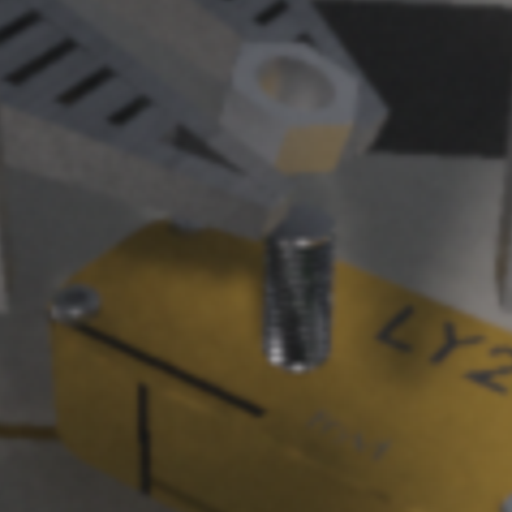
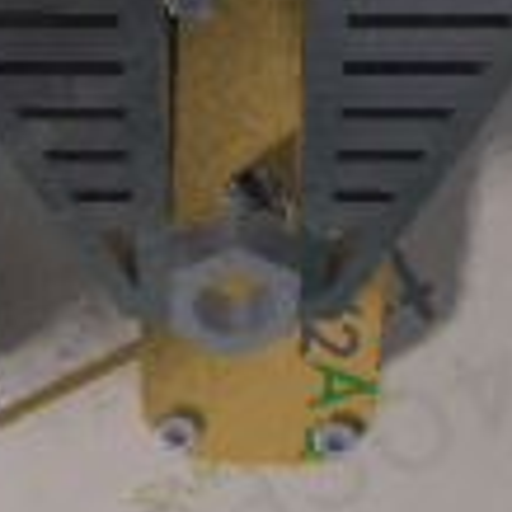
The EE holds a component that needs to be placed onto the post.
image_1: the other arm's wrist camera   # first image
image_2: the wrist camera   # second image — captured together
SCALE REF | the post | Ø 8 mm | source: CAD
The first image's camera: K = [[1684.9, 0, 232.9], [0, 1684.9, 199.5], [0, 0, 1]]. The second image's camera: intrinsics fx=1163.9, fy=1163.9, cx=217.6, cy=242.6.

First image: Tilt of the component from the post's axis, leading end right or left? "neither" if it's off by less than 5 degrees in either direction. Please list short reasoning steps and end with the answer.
Leading end at (276, 132)
10 mm back along its center line: (305, 58)
If it were straight, that would be at (278, 47)
The difference has a component of 27.2 px right
At about 9.94 px/mm, that's 27.2 / 9.94 = 2.7 mm
Its tail end leans asin(2.7 / 10) = 16° that way, so its leading end points left
So: Left
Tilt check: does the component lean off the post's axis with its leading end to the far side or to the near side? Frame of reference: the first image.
Far side
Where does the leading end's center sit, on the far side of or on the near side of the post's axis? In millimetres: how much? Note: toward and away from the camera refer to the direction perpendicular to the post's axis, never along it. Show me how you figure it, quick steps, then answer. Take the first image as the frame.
The first image: leading end at (276, 132), post at (300, 222)
The second image: leading end at (232, 263), post at (255, 240)
Let g be the gap along the axis, d the offset away from the first image's camera, and s the offset to the right in the first image
s ≈ -2.8 mm
In the first image it looks 9.2 mm out along the axis: 0.83 g + 0.56 d + 0.01 s = 9.2
In the second image it looks -2.6 mm across the axis (right is positive): 0.89 d + 0.46 s = -2.6
Solving: g = 12.1 mm, d = -1.5 mm
So: Near side, 1.5 mm
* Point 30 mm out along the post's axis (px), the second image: (263, 346)
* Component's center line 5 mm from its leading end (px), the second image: (233, 293)
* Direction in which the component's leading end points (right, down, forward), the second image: [-0.02, -0.60, 0.80]
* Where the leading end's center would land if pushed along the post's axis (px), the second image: (232, 227)
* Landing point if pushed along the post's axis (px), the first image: (274, 229)
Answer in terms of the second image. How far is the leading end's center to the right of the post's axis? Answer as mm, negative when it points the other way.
-2.7
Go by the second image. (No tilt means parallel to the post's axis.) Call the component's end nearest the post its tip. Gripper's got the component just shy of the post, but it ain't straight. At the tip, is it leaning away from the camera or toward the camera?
Toward
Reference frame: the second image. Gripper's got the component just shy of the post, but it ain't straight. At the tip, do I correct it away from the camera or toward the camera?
Away
